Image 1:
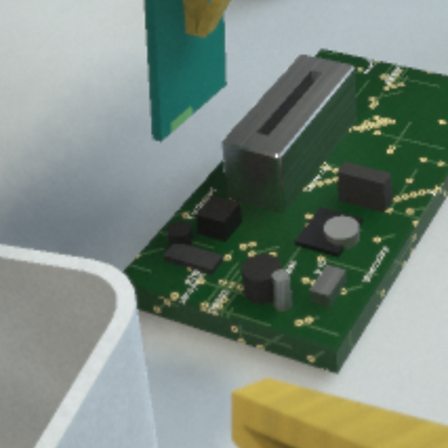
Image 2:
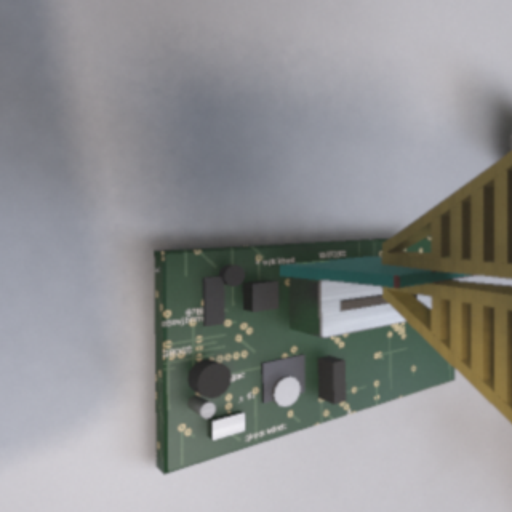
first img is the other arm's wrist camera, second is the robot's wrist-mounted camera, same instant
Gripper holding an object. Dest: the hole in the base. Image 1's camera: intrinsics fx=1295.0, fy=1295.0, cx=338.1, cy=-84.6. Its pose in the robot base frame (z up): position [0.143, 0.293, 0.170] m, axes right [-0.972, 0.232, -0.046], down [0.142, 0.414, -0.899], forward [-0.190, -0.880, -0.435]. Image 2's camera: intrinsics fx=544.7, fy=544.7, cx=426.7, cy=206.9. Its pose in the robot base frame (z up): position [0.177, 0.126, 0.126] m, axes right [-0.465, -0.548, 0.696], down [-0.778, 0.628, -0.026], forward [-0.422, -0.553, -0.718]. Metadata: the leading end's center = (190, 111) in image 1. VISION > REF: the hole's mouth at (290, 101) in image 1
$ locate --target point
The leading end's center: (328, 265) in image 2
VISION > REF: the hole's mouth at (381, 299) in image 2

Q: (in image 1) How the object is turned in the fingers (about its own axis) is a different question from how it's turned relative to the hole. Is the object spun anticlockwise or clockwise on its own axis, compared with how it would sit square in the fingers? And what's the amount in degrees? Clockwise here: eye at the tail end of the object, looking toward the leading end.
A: 0°

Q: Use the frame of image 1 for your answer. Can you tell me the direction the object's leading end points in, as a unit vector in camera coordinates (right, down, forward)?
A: [0.00, 0.93, 0.36]

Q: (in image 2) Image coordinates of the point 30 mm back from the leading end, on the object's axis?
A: (437, 274)

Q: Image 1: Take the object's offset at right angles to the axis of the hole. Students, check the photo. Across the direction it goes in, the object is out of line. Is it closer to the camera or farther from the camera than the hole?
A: Closer

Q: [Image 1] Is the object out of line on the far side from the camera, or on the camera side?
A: On the camera side, 12.0 mm.

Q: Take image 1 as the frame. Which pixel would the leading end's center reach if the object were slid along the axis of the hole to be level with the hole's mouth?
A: (194, 146)

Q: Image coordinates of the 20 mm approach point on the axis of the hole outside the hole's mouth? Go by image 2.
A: (438, 308)

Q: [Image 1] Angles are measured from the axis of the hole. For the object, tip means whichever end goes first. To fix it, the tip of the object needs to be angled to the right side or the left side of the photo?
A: It needs to be angled to the right side.

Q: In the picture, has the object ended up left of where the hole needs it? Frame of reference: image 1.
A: Yes

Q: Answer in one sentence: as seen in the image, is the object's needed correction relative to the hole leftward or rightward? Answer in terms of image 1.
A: Its needed correction is rightward.

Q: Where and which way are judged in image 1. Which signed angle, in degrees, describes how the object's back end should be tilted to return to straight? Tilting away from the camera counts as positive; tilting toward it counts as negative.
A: -4°

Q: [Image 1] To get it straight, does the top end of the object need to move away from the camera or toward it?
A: Toward

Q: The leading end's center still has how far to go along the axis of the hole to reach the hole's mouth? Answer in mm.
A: 8.1 mm

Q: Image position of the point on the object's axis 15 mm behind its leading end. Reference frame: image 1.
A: (187, 42)

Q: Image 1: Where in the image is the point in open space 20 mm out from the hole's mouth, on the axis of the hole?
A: (284, 17)

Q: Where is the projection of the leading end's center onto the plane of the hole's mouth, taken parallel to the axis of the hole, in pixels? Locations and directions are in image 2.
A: (307, 263)

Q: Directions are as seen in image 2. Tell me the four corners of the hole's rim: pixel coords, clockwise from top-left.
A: (340, 300), (417, 288), (417, 299), (340, 311)

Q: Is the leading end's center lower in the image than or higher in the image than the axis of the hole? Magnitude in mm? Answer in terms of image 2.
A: Higher, 6.2 mm

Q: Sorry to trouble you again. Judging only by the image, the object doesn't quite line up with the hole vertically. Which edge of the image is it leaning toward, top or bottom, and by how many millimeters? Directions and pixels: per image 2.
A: Top, 6.2 mm
